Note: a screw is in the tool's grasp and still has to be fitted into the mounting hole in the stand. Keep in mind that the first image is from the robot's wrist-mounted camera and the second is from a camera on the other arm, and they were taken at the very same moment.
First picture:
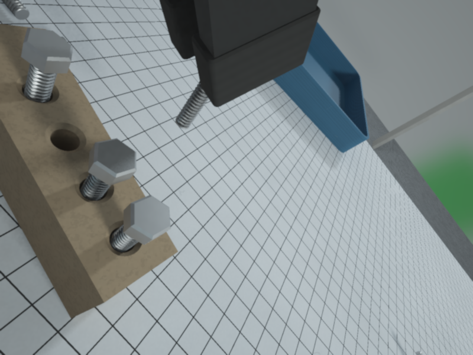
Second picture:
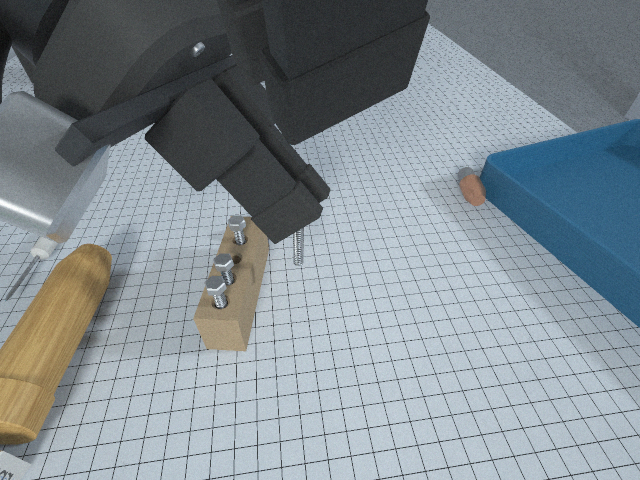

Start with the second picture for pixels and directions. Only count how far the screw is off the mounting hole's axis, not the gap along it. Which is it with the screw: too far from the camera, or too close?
Too close to the camera, 12 mm.
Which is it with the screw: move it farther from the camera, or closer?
Move it farther from the camera, 12 mm.
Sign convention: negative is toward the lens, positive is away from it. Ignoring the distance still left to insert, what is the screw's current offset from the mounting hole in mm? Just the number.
-12
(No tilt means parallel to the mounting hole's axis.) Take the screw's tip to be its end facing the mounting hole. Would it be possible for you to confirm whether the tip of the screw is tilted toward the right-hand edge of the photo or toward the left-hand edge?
It is tilted toward the left-hand edge.
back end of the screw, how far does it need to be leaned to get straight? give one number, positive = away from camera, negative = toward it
-7°
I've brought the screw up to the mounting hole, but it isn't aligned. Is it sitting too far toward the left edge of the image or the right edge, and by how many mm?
The right edge, 30 mm
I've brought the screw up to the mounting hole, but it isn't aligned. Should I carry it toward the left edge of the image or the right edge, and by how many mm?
The left edge, 30 mm
